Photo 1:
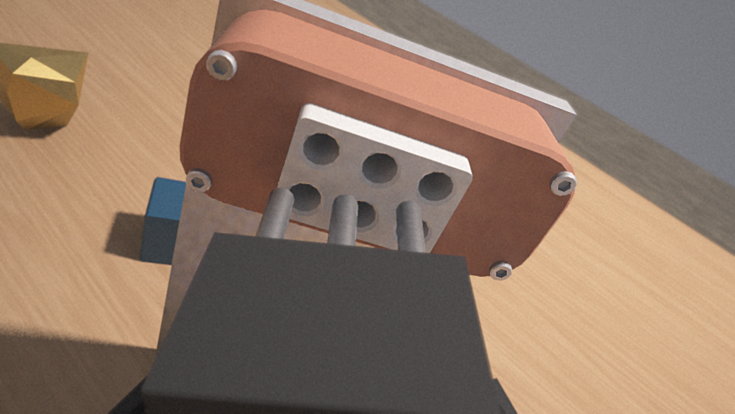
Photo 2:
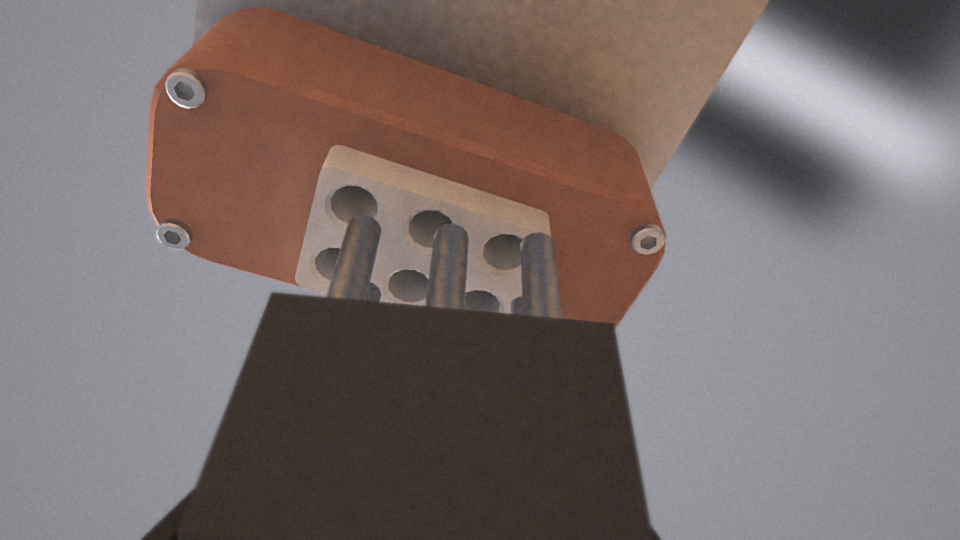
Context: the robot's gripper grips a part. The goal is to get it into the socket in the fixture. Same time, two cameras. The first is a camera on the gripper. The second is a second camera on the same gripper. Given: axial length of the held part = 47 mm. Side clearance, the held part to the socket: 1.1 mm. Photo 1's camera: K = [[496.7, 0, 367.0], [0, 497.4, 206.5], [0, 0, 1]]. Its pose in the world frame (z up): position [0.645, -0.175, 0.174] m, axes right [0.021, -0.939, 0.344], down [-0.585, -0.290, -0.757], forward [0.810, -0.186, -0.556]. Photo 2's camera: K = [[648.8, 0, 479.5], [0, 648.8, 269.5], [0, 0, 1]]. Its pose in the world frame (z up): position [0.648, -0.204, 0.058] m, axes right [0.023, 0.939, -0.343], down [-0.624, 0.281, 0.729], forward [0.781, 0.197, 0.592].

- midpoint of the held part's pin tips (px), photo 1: (342, 230)
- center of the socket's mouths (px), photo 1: (369, 194)
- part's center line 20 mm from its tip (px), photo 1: (335, 303)
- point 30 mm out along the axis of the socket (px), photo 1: (365, 305)
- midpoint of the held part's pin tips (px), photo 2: (448, 270)
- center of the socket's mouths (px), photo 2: (419, 261)
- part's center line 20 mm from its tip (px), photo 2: (438, 378)
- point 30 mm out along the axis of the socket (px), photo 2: (395, 415)
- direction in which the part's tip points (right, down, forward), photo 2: [0.02, -0.66, 0.75]
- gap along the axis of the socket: 6.8 mm
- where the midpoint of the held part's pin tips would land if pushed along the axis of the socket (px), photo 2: (451, 242)
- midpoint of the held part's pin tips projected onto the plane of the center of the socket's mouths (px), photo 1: (344, 209)
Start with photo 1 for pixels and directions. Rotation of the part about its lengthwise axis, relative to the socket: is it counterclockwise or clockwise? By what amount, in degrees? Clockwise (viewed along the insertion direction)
14.0° counterclockwise
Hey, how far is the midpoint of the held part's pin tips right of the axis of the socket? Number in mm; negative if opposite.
-4.7
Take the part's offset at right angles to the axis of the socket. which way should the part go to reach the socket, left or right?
right
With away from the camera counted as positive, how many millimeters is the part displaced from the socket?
4.2 mm
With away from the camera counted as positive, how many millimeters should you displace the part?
-4.2 mm
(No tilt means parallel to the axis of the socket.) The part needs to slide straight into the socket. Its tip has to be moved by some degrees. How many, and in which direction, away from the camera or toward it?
2.4 degrees, toward the camera.
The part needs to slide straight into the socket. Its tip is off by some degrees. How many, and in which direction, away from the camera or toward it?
2.4 degrees, away from the camera.
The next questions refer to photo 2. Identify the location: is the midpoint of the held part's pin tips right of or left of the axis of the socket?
right
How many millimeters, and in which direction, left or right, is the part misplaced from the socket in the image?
4.4 mm, right
